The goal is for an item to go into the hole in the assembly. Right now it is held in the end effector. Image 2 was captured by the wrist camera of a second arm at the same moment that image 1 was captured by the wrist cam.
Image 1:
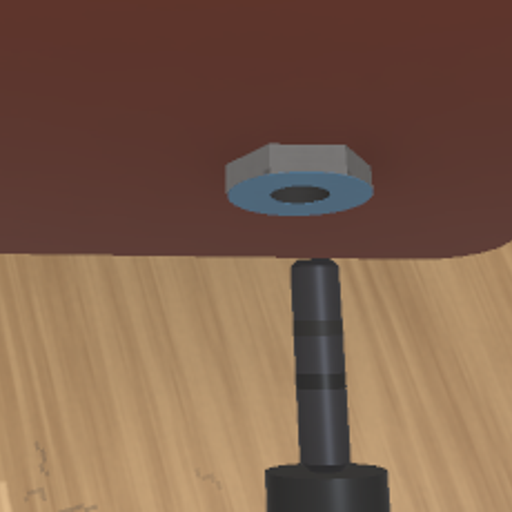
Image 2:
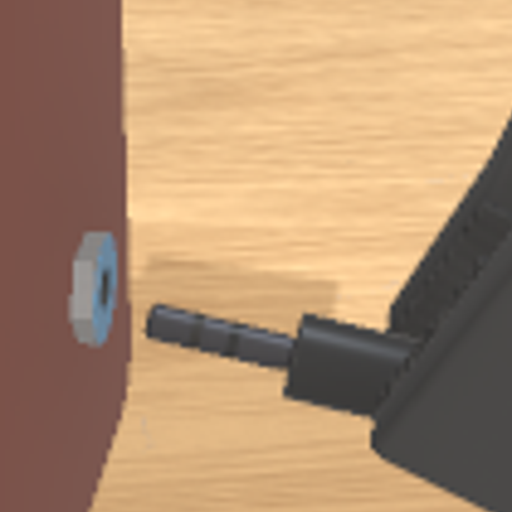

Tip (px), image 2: (147, 319)
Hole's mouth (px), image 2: (104, 289)
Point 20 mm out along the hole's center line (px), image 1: (316, 508)
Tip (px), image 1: (314, 259)
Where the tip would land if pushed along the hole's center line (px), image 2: (109, 316)
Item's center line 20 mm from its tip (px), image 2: (355, 370)
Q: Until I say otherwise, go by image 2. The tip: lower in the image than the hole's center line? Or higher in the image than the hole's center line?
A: Lower
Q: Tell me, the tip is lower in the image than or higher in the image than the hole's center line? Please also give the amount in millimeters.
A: Lower, 2.4 mm
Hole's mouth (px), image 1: (299, 194)
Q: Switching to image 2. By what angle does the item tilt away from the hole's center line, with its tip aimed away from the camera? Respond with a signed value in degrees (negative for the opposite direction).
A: -8
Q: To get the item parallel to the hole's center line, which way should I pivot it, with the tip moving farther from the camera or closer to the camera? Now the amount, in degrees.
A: Farther, 8 deg
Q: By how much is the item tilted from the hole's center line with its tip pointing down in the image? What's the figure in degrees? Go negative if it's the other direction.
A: -9
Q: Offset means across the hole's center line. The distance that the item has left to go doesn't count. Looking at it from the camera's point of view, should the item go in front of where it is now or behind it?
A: front
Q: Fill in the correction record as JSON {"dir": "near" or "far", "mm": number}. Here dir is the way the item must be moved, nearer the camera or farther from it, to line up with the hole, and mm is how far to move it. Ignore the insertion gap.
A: {"dir": "near", "mm": 3.2}
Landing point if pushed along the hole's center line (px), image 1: (311, 210)
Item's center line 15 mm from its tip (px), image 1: (326, 486)
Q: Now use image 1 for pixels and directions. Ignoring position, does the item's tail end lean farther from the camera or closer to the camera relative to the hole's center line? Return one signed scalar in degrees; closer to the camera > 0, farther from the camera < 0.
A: -12
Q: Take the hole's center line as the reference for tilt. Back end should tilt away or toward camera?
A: toward
